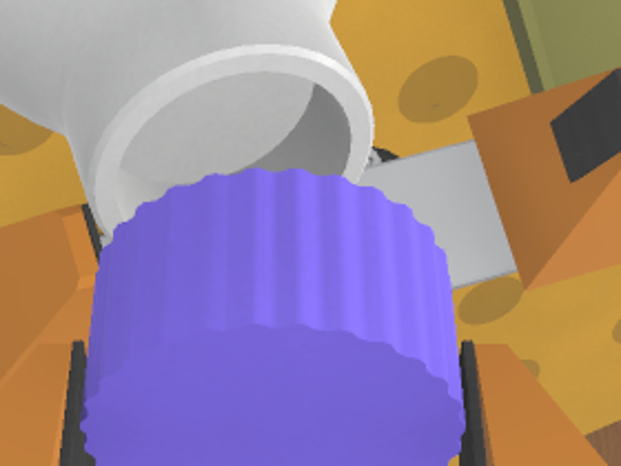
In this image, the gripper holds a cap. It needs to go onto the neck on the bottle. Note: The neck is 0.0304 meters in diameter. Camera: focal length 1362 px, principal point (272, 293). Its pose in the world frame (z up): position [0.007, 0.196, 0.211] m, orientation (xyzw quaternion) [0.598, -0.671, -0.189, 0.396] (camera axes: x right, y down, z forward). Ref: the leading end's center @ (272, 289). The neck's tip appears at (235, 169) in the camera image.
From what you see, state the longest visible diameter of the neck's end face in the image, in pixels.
287 px

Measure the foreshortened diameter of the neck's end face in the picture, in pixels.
198 px

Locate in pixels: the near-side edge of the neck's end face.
(193, 69)

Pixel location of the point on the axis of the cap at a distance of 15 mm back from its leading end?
(272, 416)

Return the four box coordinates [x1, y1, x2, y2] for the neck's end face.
[95, 53, 370, 268]

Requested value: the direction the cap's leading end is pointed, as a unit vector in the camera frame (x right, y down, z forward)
[0.00, -0.78, 0.62]

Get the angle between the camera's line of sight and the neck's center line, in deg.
46.6°

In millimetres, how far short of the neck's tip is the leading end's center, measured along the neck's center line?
12 mm

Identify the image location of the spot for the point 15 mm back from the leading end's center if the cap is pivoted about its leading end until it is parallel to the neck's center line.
(322, 407)

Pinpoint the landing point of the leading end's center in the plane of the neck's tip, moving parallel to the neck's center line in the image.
(238, 208)

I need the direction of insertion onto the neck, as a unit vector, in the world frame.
[0.00, 0.00, -1.00]

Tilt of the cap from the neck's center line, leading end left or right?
Right

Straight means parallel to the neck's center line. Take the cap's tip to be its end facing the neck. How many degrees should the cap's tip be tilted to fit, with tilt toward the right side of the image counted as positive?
-17.7°

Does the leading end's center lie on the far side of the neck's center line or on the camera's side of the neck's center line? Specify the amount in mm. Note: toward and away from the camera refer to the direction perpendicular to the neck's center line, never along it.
Far side, 6 mm

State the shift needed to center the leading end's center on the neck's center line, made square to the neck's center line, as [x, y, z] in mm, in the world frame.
[5.8, 0.4, 0.0]

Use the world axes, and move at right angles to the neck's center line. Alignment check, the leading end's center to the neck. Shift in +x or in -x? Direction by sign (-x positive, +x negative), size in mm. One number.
-6

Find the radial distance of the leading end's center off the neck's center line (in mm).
6 mm
